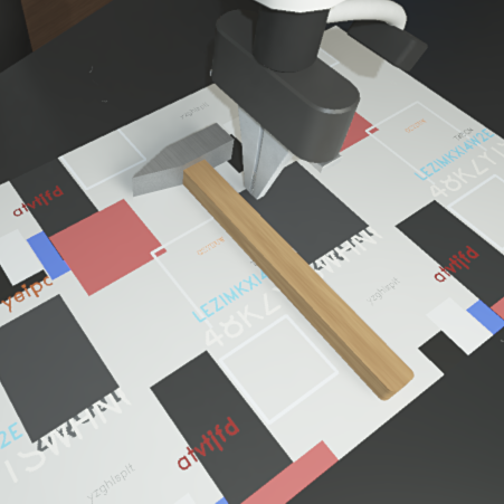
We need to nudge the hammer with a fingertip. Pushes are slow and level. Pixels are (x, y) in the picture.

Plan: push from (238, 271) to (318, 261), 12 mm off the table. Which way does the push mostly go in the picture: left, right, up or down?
right

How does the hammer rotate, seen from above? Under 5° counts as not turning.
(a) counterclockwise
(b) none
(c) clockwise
a
